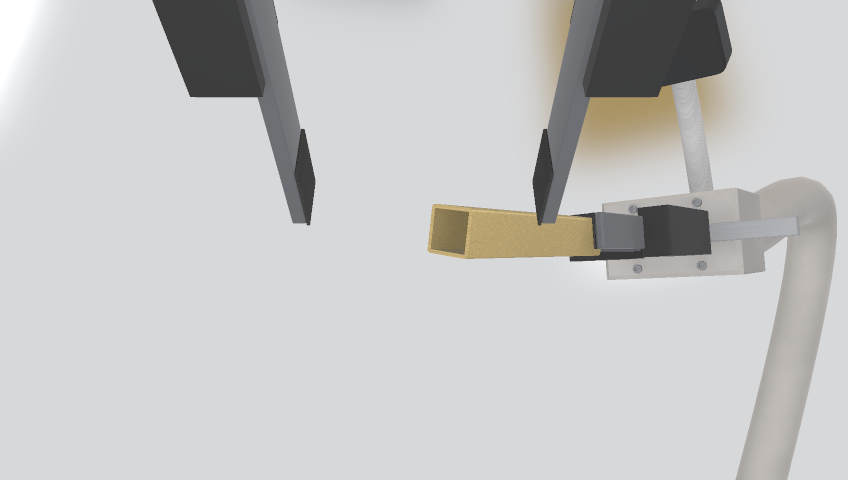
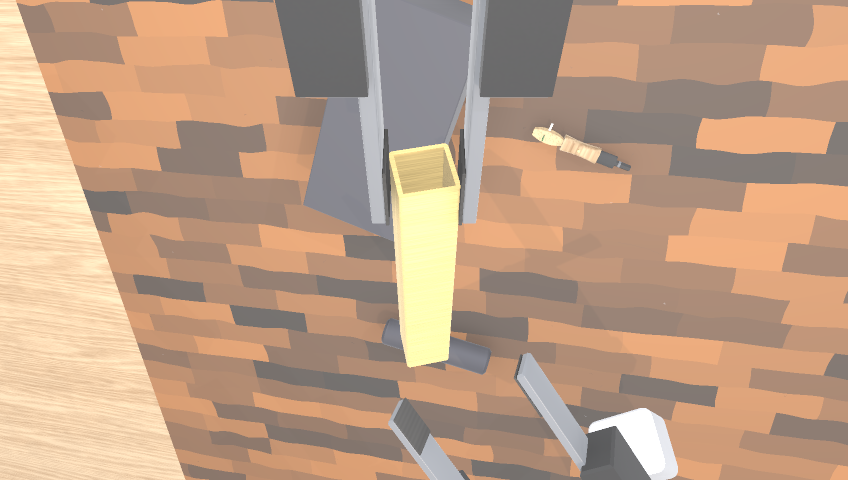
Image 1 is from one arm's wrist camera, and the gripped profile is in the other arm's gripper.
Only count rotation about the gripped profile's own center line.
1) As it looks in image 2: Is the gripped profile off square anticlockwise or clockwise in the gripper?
anticlockwise
